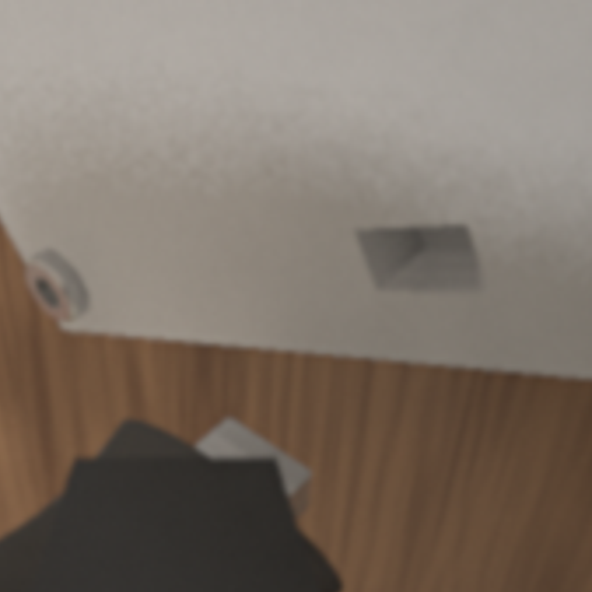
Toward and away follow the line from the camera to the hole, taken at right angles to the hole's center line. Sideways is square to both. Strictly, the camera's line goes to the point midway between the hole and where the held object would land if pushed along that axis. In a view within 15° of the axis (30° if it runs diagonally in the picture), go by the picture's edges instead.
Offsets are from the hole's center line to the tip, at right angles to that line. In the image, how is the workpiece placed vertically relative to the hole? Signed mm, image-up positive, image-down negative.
-3.0 mm
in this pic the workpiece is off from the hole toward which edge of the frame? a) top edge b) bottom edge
b
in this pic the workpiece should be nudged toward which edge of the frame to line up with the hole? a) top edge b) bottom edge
a
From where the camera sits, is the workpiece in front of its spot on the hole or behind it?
behind
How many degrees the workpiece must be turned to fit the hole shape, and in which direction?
29° counterclockwise
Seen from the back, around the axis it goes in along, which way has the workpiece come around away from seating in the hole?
Clockwise
